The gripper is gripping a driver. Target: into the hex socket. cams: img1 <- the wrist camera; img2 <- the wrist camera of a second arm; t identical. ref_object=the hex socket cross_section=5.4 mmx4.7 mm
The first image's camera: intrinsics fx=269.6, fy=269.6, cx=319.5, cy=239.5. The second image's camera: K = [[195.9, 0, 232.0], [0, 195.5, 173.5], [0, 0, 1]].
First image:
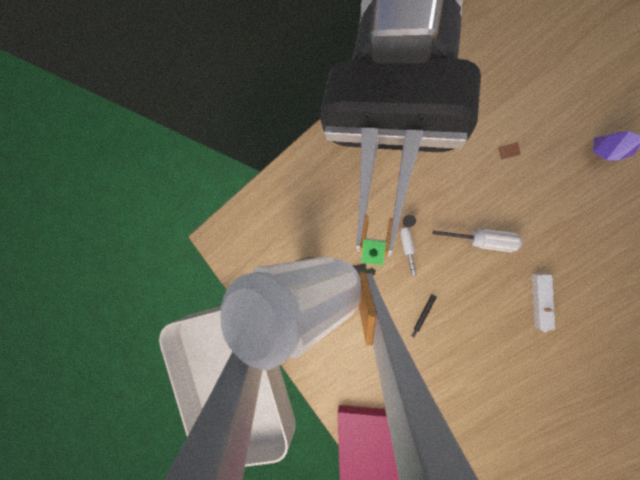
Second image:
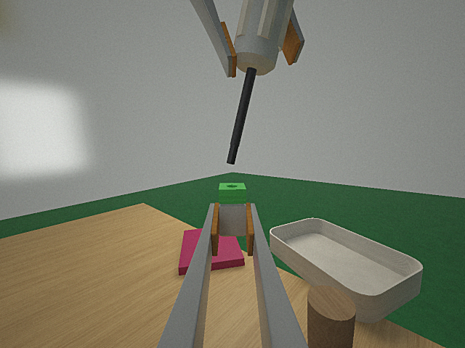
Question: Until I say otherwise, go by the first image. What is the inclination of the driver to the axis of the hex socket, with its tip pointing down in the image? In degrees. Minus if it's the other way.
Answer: +2

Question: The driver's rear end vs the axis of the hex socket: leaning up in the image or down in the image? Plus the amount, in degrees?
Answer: up, 2°

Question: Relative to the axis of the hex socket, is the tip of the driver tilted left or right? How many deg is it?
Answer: right, 13°

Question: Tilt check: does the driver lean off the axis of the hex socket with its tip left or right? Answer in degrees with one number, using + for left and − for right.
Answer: -13

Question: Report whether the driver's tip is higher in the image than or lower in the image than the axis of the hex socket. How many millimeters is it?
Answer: lower, 10 mm

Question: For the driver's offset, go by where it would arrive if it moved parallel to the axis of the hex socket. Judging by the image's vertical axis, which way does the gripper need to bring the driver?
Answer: Up
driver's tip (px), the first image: x=371, y=271
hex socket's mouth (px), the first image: x=373, y=252
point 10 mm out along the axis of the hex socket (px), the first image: x=372, y=254
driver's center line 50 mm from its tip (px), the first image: x=335, y=287
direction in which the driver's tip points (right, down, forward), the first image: [0.44, -0.01, 0.90]
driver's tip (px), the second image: x=230, y=163
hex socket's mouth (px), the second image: x=232, y=186
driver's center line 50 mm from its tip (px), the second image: x=253, y=65
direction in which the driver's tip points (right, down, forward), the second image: [-0.22, 0.96, 0.17]
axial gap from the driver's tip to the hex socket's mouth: 10 mm
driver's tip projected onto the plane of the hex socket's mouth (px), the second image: x=230, y=182
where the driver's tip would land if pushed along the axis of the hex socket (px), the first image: x=372, y=268

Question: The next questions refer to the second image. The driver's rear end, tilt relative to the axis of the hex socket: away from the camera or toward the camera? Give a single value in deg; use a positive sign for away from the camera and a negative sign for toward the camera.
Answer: -1
